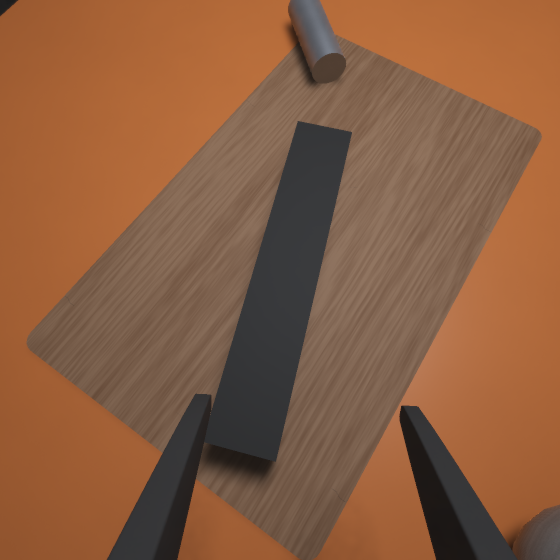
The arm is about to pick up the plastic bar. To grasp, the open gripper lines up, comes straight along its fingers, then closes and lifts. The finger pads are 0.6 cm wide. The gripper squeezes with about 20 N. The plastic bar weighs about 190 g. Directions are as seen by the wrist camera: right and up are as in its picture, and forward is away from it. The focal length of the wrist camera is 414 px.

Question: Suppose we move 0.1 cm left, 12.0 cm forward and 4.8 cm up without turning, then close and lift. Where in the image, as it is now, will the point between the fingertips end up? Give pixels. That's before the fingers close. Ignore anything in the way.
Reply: [291, 270]

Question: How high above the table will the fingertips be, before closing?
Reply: 0.8 cm

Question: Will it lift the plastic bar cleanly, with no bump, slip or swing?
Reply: Yes

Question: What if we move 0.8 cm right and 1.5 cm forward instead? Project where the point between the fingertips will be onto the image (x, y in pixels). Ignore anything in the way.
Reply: [324, 393]

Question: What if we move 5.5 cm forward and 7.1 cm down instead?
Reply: [298, 520]

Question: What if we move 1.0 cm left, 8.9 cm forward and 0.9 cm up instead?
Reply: [278, 340]

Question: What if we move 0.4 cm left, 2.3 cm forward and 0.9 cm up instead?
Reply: [293, 364]
